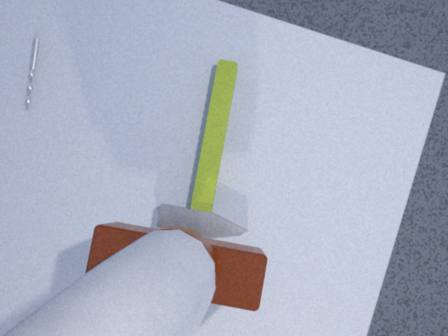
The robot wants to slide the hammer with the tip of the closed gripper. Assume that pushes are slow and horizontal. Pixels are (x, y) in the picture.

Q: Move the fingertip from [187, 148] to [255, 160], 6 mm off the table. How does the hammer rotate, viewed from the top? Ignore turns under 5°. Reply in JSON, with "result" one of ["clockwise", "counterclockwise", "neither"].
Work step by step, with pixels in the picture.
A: In the picture, it goes mostly right.
The center of mass is at [197, 212].
The push's line passes above the center of mass.
Pushing right, above the center of mass, turns it clockwise.
Answer: {"result": "clockwise"}
